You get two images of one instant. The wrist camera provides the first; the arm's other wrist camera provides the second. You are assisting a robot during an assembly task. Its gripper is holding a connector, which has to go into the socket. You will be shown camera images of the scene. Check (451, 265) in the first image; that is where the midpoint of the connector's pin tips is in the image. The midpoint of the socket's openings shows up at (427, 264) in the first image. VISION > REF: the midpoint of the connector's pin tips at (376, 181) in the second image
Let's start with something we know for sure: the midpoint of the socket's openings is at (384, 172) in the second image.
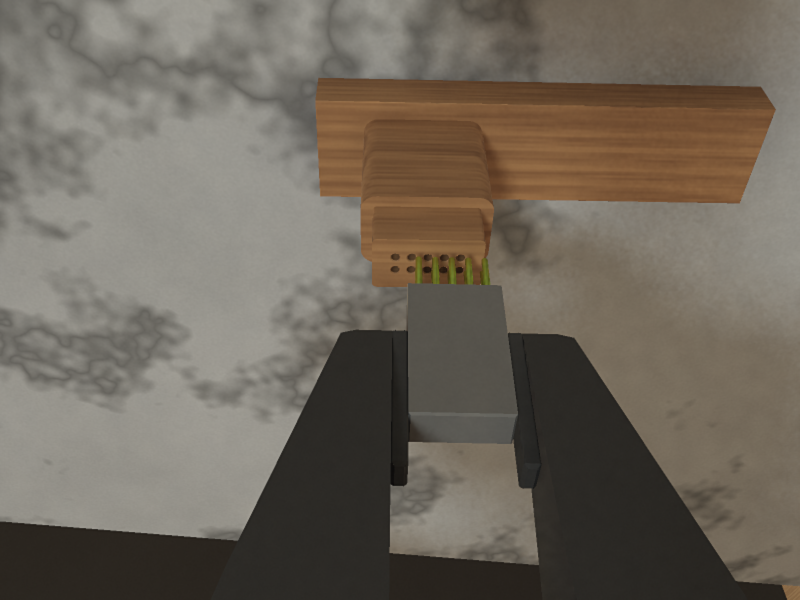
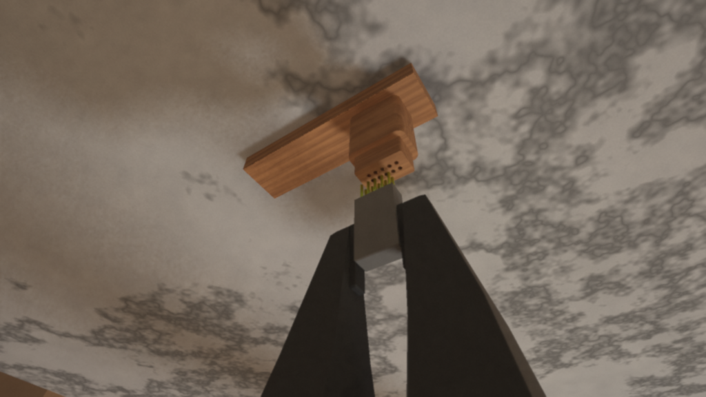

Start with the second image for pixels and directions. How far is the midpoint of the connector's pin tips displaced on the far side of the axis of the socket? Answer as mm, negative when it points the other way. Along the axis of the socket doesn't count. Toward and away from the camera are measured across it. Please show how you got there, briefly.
The second image: tip at (376, 181), socket at (384, 172)
The first image: tip at (451, 265), socket at (427, 264)
Let g be the gap along the axis, d the offset away from the second image's camera, and s the offset to the right in the second image
s ≈ -2.6 mm
In the second image it looks 2.9 mm out along the axis: 0.64 g + 0.77 d + 0.01 s = 2.9
In the first image it looks 0.4 mm out along the axis: 0.66 g - 0.64 d - 0.4 s = 0.4
Solving: g = 1.5 mm, d = 2.6 mm
=> 2.6
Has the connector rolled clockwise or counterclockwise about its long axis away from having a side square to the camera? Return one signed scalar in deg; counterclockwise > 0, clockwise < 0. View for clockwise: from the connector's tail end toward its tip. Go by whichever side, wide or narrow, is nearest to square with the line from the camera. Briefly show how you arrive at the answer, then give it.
Across its tip, its midline runs from (362, 188) to (391, 174)
Square to the camera, that would run from (359, 182) to (393, 180)
So it's rolled about 28° counterclockwise
=> 28
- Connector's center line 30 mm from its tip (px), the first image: (460, 419)
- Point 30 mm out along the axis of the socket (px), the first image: (435, 414)
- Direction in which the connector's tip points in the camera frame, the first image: [0.00, -0.69, 0.73]
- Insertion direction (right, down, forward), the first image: [-0.01, -0.69, 0.73]
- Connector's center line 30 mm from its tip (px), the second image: (381, 253)
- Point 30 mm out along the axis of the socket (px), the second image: (389, 243)
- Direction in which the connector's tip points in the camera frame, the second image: [0.00, -0.69, 0.73]
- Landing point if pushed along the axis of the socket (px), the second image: (376, 178)
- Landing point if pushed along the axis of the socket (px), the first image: (450, 259)
